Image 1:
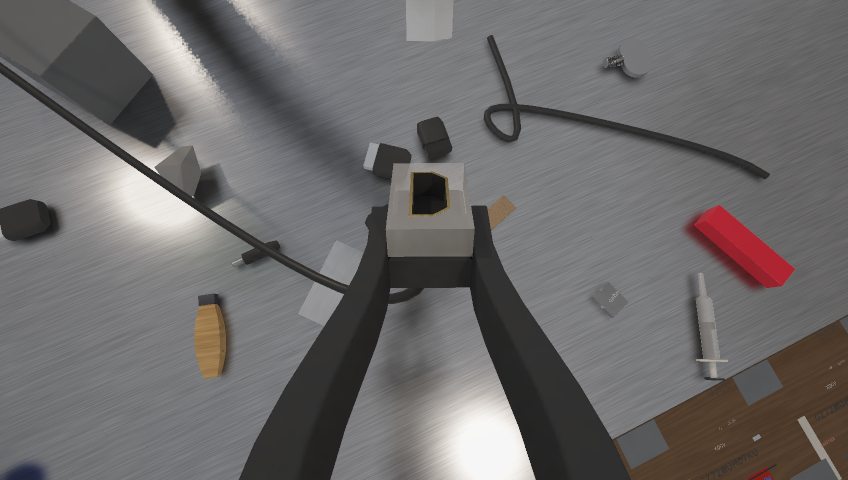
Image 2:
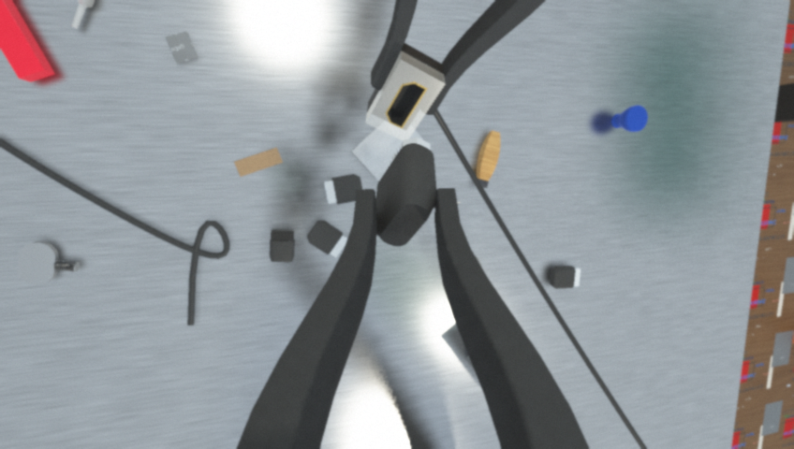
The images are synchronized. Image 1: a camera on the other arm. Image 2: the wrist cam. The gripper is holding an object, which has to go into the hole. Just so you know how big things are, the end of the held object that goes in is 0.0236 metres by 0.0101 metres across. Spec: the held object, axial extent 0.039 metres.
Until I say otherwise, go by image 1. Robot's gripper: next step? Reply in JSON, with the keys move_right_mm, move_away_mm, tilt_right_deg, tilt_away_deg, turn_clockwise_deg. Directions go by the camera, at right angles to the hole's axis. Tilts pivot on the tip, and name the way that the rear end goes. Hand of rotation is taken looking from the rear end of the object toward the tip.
{"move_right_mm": 0.0, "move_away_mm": 0.1, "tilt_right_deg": -1, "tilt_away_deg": 0, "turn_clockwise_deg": 0}
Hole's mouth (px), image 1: (429, 192)
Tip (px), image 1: (429, 30)
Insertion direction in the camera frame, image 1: [0.01, 0.79, 0.62]
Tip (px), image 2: (404, 159)
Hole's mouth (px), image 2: (403, 104)
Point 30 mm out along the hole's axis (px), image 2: (404, 138)
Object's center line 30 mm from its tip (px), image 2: (404, 208)
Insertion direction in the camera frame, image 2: [0.01, -0.72, 0.70]
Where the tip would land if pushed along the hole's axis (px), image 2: (404, 104)
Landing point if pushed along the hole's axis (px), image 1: (429, 192)
